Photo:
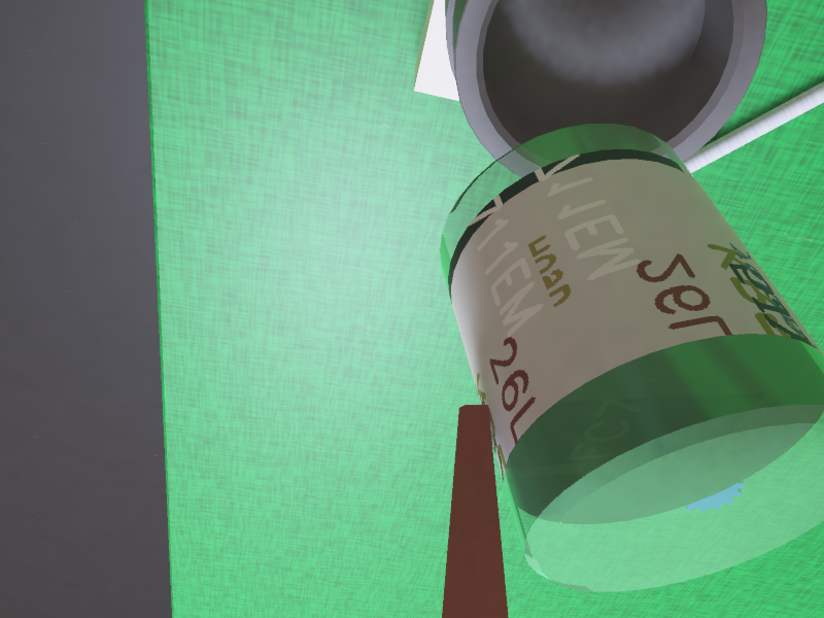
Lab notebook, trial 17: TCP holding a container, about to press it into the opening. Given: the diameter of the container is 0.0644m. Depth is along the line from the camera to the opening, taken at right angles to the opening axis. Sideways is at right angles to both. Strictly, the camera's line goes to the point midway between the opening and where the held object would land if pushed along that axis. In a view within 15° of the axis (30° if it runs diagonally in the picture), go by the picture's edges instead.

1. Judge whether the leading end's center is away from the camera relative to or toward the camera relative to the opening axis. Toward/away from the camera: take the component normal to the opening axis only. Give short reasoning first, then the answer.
Leading end at (562, 229), opening at (607, 58)
Gap along the axis ≈ 42.9 mm
Pushed straight in, it lands at (541, 153)
Its miss has a component of 60.1 px away from the camera
Scale that way ≈ 3.18 px/mm
Offset = 60.1 / 3.18 = 18.9 mm
=> away
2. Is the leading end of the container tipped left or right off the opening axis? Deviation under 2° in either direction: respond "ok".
left
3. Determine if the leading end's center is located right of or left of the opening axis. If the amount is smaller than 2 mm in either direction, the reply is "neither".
left
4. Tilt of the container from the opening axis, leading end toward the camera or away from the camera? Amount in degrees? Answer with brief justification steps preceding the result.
If it were straight, the container would be seen about 34° from end-on
It's seen about 46° from end-on
Its rear end leans 46 - 34 = 12° away from the camera, so its leading end points toward the camera
=> toward, 12°
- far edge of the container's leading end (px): (591, 297)
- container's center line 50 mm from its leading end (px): (637, 386)
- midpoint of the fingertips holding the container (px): (656, 412)
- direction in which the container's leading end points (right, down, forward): [-0.17, -0.72, 0.67]
